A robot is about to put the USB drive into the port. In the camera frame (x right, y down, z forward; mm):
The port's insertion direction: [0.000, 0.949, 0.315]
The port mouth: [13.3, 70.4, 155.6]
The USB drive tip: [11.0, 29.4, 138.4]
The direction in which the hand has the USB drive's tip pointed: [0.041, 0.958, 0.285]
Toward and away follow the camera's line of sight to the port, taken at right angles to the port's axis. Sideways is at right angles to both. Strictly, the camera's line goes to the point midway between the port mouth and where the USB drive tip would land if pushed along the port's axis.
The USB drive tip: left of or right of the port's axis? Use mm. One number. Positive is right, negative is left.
-1.9
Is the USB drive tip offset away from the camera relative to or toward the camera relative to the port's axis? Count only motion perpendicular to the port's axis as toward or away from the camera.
toward
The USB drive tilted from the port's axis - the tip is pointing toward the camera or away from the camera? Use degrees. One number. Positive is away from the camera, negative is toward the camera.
-2
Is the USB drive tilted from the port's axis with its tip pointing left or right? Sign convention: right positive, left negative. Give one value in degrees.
3
